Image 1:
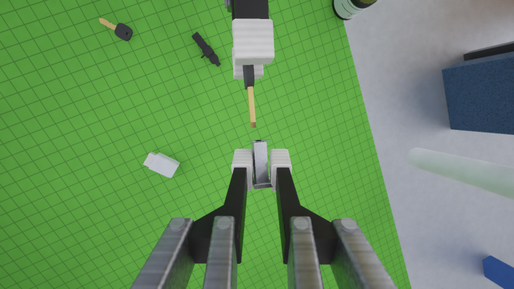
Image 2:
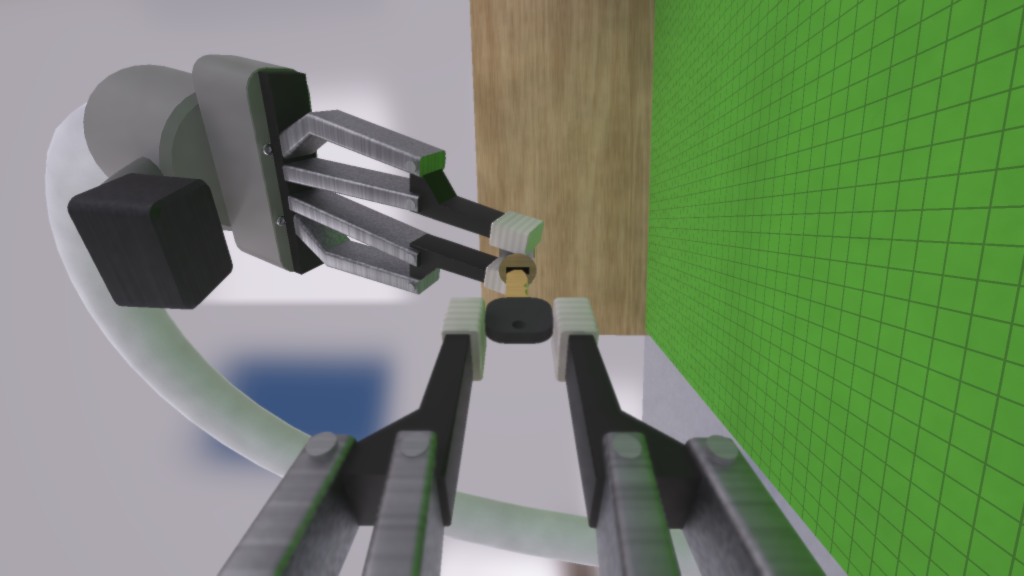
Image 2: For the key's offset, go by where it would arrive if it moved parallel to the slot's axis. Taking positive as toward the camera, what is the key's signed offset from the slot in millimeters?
+2 mm
